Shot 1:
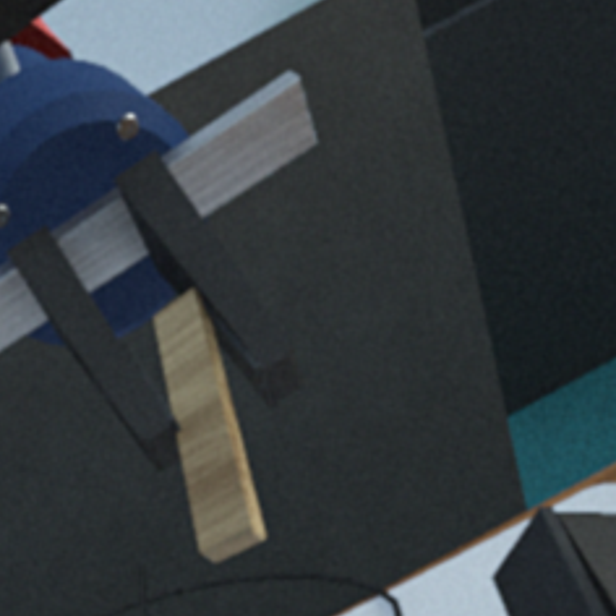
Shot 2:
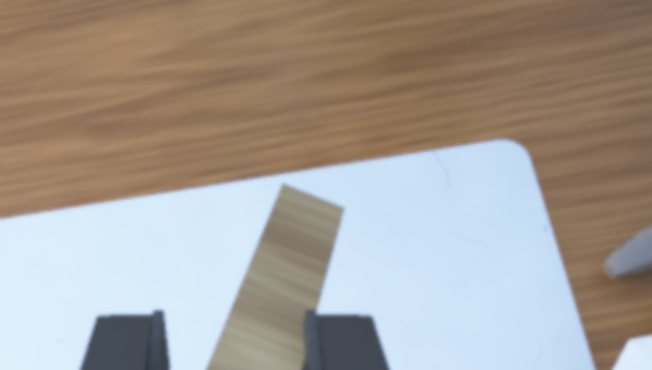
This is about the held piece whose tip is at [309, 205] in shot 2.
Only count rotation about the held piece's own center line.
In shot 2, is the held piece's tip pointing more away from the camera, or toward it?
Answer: away
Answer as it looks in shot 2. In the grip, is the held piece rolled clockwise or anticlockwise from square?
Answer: clockwise
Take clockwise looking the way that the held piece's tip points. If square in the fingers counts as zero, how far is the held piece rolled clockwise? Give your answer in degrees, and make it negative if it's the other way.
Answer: +15
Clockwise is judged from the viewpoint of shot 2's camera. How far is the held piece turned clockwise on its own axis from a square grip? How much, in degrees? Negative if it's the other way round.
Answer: +15
